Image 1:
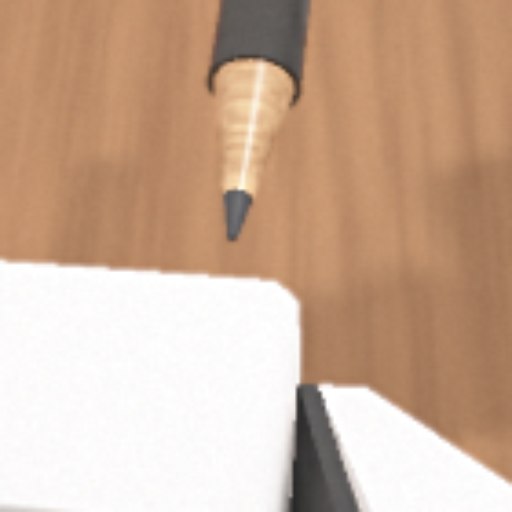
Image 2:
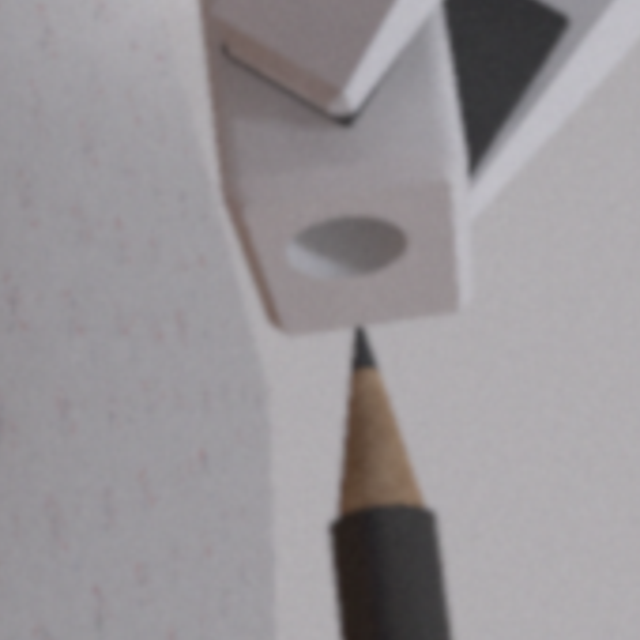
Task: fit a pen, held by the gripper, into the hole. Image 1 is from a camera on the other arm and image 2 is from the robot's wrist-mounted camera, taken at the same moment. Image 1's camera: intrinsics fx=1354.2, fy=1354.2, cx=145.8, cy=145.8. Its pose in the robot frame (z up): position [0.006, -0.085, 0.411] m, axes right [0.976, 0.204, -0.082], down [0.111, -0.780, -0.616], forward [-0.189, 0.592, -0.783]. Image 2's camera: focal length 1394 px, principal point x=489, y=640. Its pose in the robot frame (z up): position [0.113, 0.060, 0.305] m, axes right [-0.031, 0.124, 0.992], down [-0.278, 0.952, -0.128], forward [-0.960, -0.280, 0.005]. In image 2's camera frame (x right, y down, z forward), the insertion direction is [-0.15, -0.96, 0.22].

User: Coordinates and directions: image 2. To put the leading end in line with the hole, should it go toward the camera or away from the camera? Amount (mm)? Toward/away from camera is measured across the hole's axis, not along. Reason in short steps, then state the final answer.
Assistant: Image 2: leading end at x=359, y=328, hole at x=347, y=248
Image 1: leading end at x=232, y=238, hole at x=173, y=334
Let g be the gap along the axis, d the offset away from image 2's camera, and s the offset to the right in image 2
s ≈ 0.1 mm
In image 2 it looks 7.7 mm out along the axis: 0.87 g + 0.48 d = 7.7
In image 1 it looks 4.5 mm across the axis (right is positive): -0.98 d - 0.19 s = 4.5
Solving: g = 11.4 mm, d = -4.6 mm
Answer: Away, 4.6 mm
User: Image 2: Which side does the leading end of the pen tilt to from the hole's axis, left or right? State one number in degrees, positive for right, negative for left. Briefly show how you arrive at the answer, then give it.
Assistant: Leading end at x=359, y=328
20 mm back along its center line: x=382, y=519
If it were straight, that would be at x=386, y=519
The difference has a component of 4.2 px left
At about 10.49 px/mm, that's 4.2 / 10.49 = 0.4 mm
Its rear end leans asin(0.4 / 20) = 1° that way, so its leading end points right
Answer: +1
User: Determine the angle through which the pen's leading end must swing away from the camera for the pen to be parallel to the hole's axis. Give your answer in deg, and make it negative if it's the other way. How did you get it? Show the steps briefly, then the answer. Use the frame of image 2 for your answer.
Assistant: Leading end at x=359, y=328
20 mm back along its center line: x=382, y=519
If it were straight, that would be at x=386, y=519
The difference has a component of 0.7 px toward the camera
At about 3.29 px/mm, that's 0.7 / 3.29 = 0.2 mm
Its rear end leans asin(0.2 / 20) = 1° that way, so its leading end points away from the camera
Answer: -1
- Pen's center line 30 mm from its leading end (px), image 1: x=263, y=22
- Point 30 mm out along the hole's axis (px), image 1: x=208, y=94
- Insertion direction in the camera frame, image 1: [-0.14, 0.80, -0.58]
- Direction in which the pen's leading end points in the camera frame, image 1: [-0.16, 0.79, -0.60]
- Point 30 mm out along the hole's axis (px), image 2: x=386, y=521
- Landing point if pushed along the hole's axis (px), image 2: x=344, y=225
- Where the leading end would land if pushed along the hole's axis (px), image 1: x=220, y=336
